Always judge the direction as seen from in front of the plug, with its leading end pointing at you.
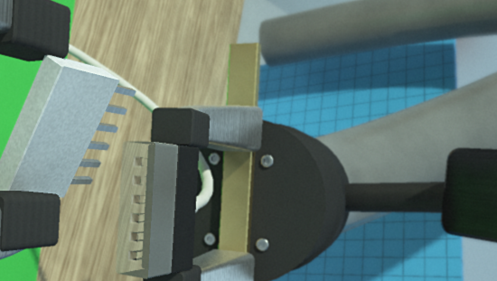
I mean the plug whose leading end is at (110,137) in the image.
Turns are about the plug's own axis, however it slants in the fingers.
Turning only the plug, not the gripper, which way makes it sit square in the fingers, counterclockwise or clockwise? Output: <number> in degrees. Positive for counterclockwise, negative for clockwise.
-29
